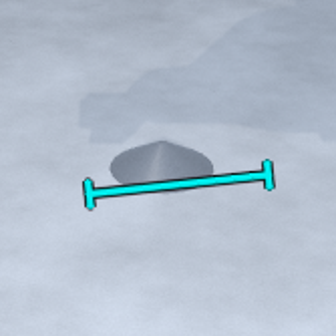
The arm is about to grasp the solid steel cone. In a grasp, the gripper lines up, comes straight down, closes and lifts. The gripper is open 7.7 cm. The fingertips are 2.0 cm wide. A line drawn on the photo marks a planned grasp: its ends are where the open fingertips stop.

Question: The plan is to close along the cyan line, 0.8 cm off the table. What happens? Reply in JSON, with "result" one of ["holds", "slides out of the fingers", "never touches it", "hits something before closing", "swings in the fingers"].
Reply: {"result": "never touches it"}
